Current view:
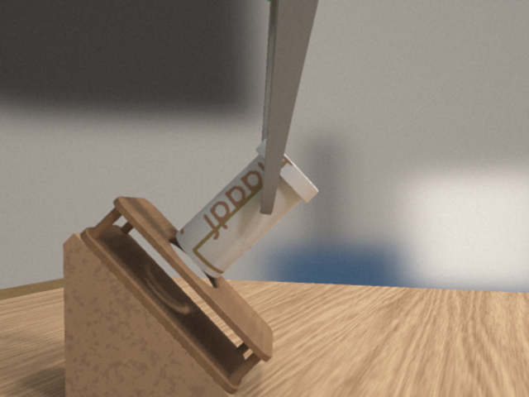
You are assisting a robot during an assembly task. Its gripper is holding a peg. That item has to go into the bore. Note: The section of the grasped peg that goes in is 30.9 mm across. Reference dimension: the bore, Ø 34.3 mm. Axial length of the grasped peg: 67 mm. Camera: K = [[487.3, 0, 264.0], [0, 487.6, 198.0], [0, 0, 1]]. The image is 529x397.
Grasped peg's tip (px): (197, 255)
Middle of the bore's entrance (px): (194, 262)
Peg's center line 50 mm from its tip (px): (269, 187)
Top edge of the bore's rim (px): (170, 237)
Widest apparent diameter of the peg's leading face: 61 px
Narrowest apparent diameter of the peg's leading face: 15 px
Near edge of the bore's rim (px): (189, 267)
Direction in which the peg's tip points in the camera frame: [-0.72, 0.69, 0.07]
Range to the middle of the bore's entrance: 25.1 cm
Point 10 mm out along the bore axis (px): (208, 248)
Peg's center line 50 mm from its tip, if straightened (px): (268, 186)
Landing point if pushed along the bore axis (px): (193, 259)
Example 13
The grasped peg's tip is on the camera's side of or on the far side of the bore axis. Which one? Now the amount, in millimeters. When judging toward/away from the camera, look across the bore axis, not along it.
Hard to tell from this view: somewhere between 1.0 mm to the camera's side and 10.0 mm to the far side. I'd look again from closer, or from another side.
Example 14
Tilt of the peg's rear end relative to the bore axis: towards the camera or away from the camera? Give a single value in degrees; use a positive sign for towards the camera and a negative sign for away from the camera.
3
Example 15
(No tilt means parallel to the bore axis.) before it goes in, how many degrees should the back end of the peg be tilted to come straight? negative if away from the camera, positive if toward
-3°
